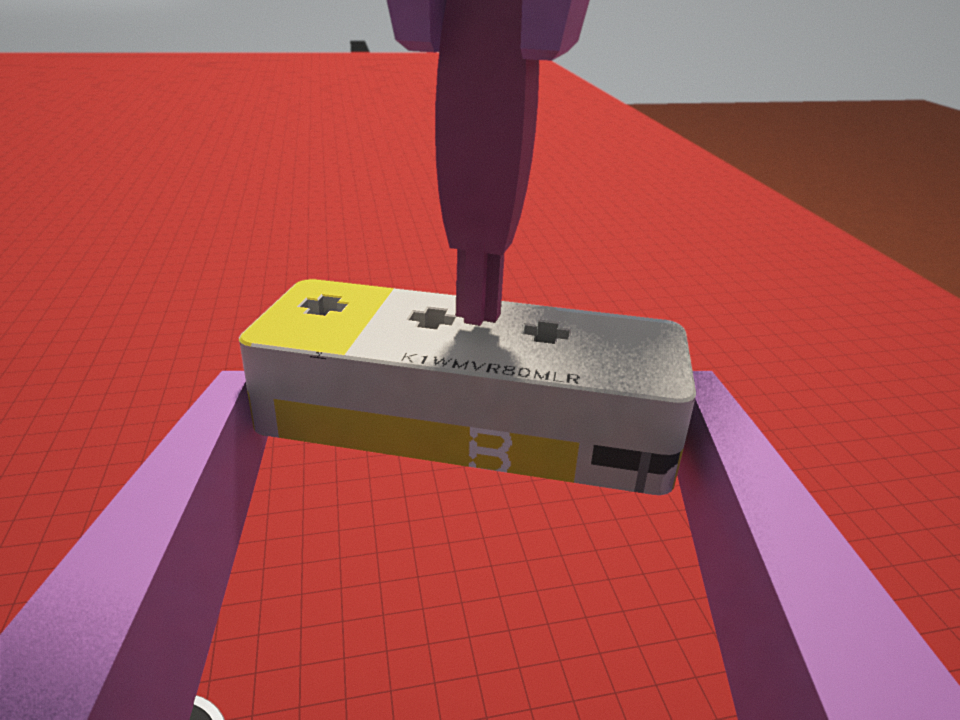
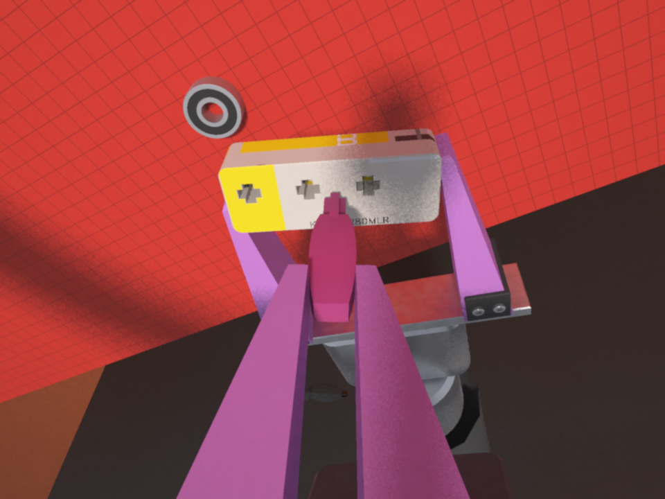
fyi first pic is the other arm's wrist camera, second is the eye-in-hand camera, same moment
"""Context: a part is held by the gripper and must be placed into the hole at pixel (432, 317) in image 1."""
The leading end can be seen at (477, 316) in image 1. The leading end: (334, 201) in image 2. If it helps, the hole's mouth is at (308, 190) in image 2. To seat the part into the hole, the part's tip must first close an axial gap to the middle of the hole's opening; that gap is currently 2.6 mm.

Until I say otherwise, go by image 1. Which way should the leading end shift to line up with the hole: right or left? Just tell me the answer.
Left
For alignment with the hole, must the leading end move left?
Yes
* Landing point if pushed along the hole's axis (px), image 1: (477, 332)
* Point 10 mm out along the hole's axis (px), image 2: (306, 209)
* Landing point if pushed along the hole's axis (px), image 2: (335, 196)
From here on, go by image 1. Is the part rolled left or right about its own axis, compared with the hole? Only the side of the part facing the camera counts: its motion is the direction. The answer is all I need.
Left
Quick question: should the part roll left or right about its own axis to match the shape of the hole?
Right
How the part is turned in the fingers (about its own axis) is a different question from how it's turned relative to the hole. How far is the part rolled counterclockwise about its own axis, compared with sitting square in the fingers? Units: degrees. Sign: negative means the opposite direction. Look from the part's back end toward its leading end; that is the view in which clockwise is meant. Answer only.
0.0
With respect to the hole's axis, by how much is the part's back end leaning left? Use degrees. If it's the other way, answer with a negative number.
-0.6
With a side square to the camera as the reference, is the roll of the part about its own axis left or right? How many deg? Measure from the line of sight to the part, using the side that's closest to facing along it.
14.9 degrees left
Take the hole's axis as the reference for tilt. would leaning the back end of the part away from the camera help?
no
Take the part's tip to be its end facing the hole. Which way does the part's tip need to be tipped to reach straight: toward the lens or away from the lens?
Away from the lens, by 2.0°.
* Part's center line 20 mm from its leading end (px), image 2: (333, 242)
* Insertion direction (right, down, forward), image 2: [0.02, -0.63, 0.78]
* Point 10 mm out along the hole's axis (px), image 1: (432, 256)
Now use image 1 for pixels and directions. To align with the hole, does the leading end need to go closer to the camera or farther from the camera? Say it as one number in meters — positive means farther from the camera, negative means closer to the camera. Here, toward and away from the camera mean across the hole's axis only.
+0.0044
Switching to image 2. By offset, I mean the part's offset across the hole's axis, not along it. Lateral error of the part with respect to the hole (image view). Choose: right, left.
Right
